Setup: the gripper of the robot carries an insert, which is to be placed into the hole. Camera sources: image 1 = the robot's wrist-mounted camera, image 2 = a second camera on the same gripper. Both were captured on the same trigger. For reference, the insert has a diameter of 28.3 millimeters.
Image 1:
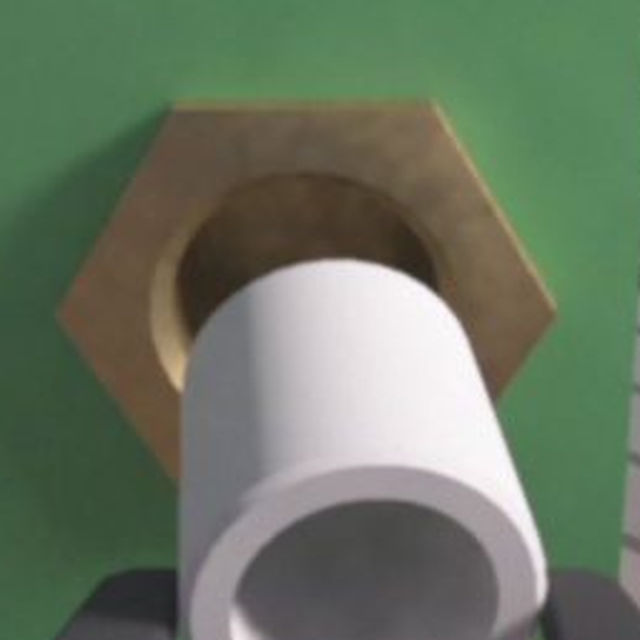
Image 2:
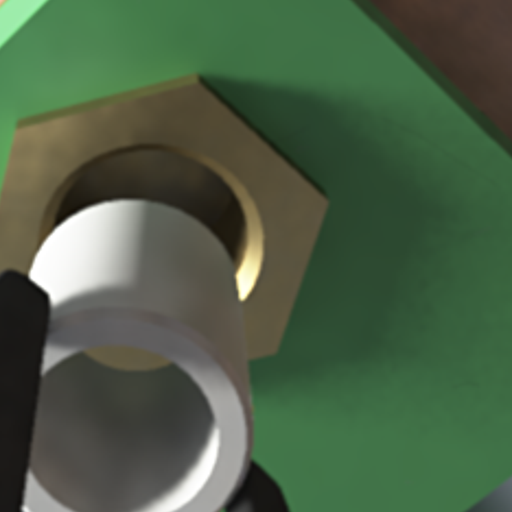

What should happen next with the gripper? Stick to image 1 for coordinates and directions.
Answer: Tilt the insert's tail end 7 deg left and 2 deg closer to the camera, pivoting on its leading end. Shift the insert 3 mm left and 1 mm farther from the camera. Then guide it straight in.
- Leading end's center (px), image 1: [328, 391]
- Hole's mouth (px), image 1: [305, 315]
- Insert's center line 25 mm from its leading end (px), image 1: [359, 568]
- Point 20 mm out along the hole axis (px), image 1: [297, 414]
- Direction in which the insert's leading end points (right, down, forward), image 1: [-0.12, -0.34, 0.93]
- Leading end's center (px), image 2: [134, 300]
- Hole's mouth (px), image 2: [150, 245]
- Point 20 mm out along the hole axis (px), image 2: [152, 327]
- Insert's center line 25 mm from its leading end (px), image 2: [121, 409]
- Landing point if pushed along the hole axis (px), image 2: [134, 235]
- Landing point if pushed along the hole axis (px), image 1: [331, 311]
